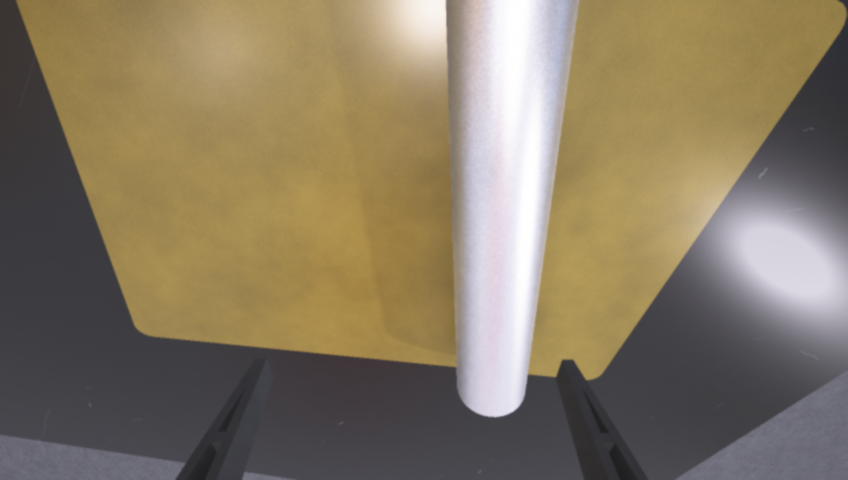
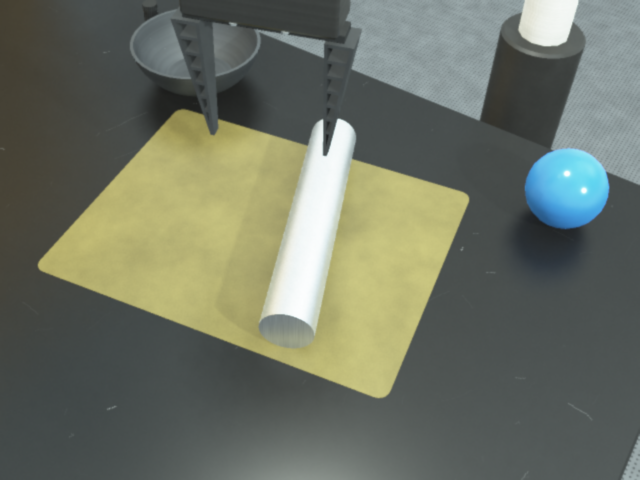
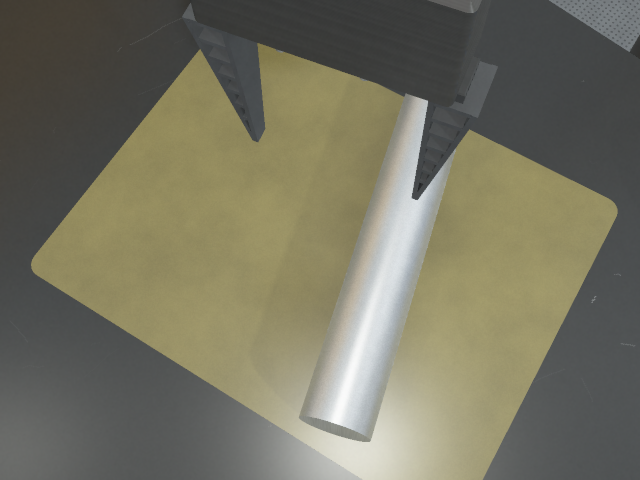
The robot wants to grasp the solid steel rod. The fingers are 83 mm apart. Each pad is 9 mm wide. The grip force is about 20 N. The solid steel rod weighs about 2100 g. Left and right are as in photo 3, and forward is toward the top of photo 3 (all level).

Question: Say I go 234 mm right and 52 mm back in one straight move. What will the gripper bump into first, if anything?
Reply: Nothing
